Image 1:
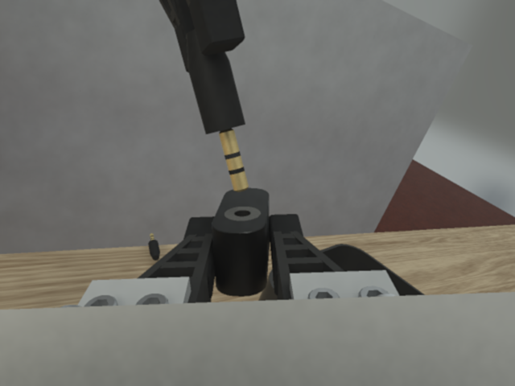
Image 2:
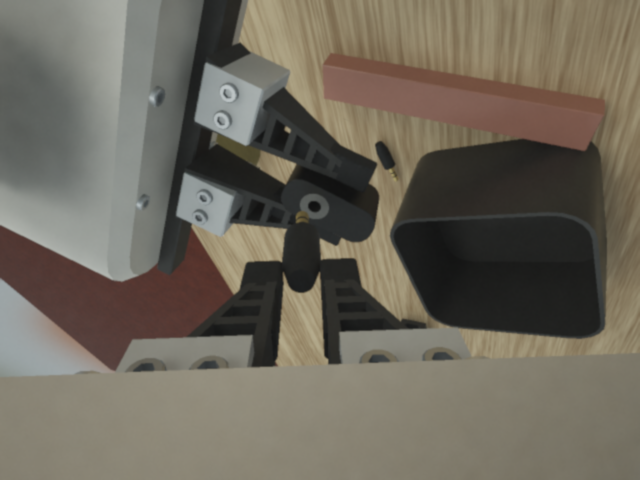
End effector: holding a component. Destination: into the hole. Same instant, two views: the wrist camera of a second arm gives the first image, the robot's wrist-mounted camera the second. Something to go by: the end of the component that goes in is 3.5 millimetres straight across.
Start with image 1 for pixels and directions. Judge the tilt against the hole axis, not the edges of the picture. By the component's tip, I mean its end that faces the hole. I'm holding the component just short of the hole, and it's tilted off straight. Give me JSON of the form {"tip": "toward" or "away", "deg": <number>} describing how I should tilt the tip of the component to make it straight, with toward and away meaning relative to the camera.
{"tip": "away", "deg": 9}
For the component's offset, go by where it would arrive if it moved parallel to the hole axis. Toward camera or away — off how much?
2.2 mm toward the camera.
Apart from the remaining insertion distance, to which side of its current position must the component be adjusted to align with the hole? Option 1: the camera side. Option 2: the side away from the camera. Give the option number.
2
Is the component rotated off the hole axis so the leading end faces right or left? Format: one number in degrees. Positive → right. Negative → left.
13
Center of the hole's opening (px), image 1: (242,213)
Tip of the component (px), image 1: (241,190)
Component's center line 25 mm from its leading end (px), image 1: (212,78)
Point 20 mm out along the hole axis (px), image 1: (239,129)
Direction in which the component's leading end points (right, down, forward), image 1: [0.24, 0.95, 0.19]
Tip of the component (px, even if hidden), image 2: (302,216)
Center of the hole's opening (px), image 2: (314,206)
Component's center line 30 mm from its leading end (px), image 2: (301,270)
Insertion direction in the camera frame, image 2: [0.19, -0.57, 0.80]
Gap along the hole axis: 6.6 mm
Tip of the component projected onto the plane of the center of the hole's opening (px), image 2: (307,204)
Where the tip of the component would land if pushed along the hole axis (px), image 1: (242,217)
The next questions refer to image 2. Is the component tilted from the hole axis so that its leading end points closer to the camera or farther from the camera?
Farther
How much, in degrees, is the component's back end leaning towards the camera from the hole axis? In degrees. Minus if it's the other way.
13
